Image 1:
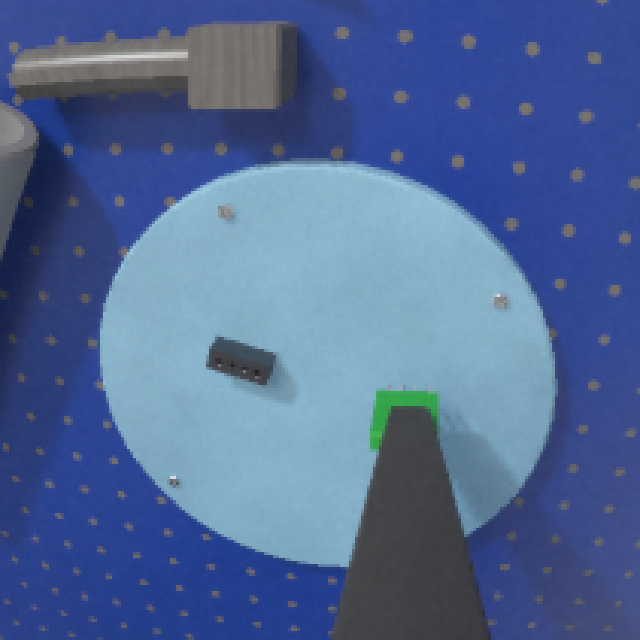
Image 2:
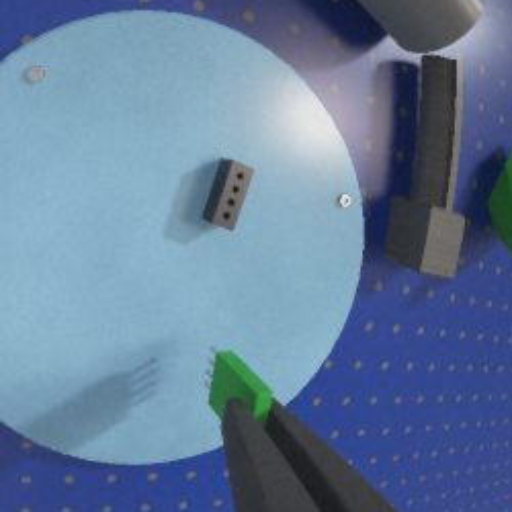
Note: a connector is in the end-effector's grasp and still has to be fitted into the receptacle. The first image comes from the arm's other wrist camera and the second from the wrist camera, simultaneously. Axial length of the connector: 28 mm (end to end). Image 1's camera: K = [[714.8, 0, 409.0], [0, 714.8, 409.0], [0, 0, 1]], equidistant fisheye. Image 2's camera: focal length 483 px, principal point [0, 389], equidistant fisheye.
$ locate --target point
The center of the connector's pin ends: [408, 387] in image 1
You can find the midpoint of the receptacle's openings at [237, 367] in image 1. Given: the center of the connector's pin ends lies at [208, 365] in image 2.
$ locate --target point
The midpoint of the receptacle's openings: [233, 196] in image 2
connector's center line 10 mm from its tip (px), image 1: [407, 405]
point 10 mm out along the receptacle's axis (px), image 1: [227, 387]
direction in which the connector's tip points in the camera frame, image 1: [0.04, -0.47, 0.88]
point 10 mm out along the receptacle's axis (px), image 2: [252, 202]
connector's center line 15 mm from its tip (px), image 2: [234, 394]
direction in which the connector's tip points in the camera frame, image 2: [-0.07, -0.50, 0.86]
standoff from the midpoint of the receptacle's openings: 1.3 mm
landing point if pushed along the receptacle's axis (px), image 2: [207, 363]
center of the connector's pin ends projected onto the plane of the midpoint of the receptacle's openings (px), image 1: [409, 384]
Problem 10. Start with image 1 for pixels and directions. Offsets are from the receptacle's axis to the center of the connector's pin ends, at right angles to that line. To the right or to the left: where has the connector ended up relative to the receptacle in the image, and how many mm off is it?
To the right, 43.4 mm
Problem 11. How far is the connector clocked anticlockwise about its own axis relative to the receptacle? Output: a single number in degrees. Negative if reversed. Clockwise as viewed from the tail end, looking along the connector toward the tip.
17.6
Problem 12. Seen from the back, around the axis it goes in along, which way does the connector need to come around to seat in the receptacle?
Clockwise
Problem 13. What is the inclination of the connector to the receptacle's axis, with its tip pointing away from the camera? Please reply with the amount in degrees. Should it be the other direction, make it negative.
4.8
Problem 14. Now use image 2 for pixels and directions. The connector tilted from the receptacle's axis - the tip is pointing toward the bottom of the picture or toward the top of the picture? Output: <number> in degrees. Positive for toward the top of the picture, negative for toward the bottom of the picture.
0.7
